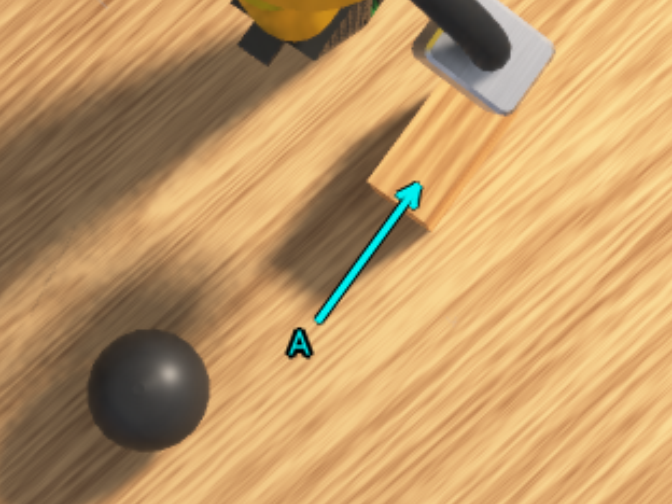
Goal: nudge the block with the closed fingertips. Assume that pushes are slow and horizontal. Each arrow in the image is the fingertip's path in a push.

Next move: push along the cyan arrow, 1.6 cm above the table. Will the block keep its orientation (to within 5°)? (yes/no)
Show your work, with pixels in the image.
The push goes from (318, 319) to (416, 186).
In the image, it goes mostly up.
The center of mass is at (444, 147).
The push's line passes through the center of mass.
Pushing up, through the center of mass, slides it with almost no turn.
Answer: yes
